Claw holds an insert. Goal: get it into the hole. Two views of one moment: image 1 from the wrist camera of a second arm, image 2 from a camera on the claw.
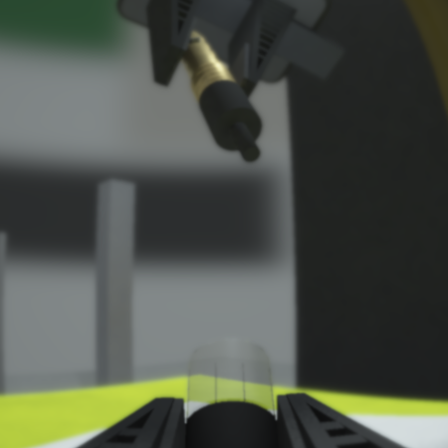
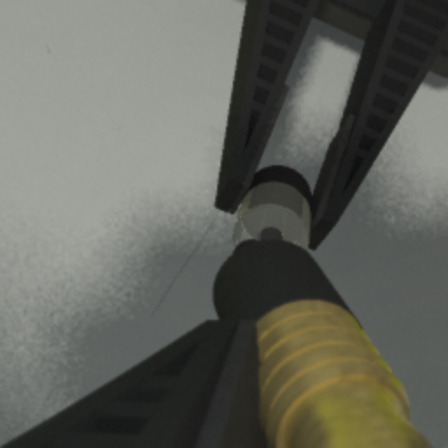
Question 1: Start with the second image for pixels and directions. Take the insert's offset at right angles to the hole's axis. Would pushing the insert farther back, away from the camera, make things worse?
No
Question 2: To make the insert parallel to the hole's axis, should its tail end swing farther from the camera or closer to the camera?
farther
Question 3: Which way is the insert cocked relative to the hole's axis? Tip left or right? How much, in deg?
left, 16 degrees
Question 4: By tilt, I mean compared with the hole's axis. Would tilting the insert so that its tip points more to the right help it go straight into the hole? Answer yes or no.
yes
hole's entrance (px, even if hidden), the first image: [229, 363]
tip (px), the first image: [251, 155]
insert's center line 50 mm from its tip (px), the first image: [203, 69]
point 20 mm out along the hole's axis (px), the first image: [226, 289]
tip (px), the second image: [249, 255]
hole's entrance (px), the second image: [270, 239]
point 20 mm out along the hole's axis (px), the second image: [262, 287]
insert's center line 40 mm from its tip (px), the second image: [337, 420]
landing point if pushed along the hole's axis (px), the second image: [274, 146]
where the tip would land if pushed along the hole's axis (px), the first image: [272, 292]
